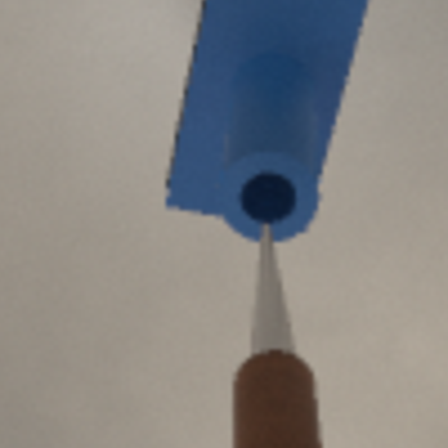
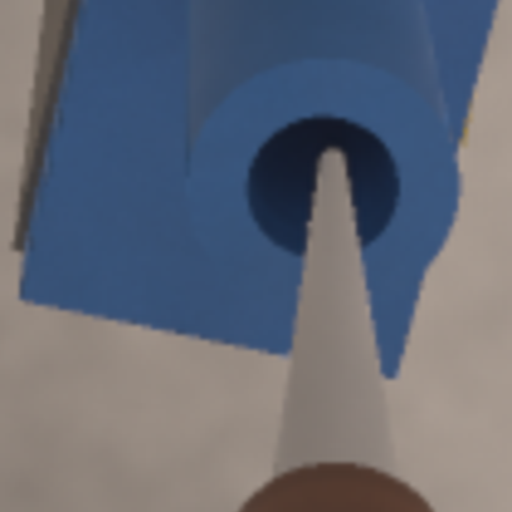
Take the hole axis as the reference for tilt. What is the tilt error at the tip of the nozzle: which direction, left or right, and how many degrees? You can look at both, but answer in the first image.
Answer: Left, 2.2°

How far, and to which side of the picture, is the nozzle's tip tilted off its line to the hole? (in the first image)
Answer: 2.2° to the left

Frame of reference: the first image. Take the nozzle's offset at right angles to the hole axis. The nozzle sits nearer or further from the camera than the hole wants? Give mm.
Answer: Further, 3.9 mm.

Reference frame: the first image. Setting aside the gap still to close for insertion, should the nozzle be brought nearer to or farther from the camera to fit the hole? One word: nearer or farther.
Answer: nearer
